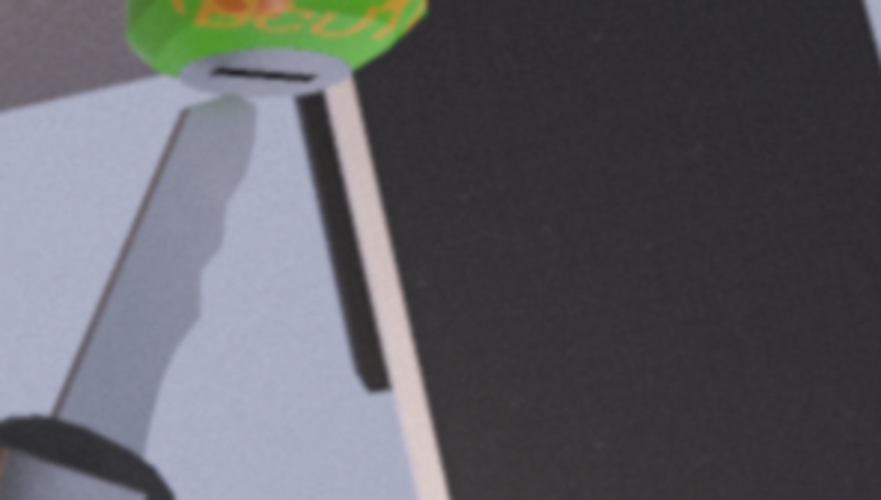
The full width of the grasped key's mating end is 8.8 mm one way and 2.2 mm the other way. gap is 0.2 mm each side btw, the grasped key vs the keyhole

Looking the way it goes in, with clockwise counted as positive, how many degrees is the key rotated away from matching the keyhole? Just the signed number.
+9

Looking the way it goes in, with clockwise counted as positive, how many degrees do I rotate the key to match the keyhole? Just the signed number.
-9

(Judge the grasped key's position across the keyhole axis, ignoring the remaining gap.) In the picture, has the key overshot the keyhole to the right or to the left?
It has overshot to the left.

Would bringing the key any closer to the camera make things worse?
No

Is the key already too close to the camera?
No

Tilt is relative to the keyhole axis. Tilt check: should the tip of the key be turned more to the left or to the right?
left

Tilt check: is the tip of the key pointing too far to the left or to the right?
right

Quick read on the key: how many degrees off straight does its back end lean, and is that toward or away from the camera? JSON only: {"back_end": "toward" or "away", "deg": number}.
{"back_end": "toward", "deg": 8}

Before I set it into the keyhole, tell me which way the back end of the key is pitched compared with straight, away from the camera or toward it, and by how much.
Toward the camera by 8°

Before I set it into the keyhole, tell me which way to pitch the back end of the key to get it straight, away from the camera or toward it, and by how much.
Away from the camera by 8°
